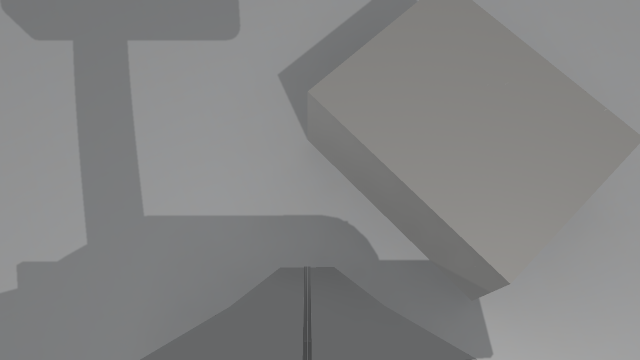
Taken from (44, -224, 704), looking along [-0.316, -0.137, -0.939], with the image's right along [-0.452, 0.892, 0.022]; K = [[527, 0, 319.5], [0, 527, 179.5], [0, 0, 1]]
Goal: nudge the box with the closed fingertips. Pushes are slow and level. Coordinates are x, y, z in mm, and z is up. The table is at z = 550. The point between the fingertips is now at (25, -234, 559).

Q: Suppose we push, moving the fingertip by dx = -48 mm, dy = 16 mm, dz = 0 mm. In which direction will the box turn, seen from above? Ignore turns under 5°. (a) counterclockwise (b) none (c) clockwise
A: b

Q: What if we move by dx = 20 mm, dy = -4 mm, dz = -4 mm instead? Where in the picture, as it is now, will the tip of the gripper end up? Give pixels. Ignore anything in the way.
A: (258, 350)

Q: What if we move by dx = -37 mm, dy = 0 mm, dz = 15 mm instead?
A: (370, 158)
